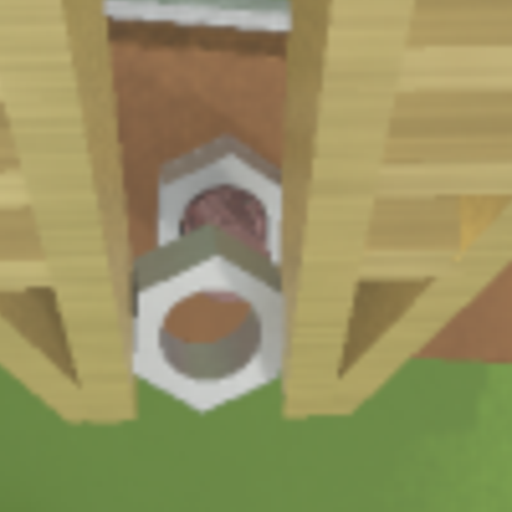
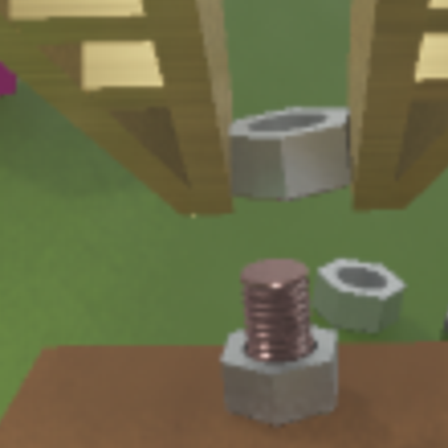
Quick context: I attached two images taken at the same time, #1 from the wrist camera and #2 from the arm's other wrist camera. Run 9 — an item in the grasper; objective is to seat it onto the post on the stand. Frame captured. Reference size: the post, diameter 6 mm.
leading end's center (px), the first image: (202, 298)
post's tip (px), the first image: (230, 265)
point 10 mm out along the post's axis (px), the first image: (238, 322)
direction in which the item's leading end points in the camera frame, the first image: [-0.13, -0.63, 0.77]
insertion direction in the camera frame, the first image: [-0.07, -0.56, 0.83]
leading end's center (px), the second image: (295, 184)
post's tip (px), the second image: (274, 270)
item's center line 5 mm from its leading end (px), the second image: (288, 123)
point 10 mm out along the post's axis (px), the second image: (266, 156)
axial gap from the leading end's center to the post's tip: 8 mm
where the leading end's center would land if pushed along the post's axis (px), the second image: (301, 272)
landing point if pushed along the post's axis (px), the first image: (197, 255)
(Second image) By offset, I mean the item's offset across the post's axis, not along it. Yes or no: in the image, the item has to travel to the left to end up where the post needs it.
Yes
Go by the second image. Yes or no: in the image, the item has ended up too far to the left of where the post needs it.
No
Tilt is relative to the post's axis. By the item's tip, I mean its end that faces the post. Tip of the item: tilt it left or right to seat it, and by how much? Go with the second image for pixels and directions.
Left by 4°
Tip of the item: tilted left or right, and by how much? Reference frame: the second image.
Right by 4°
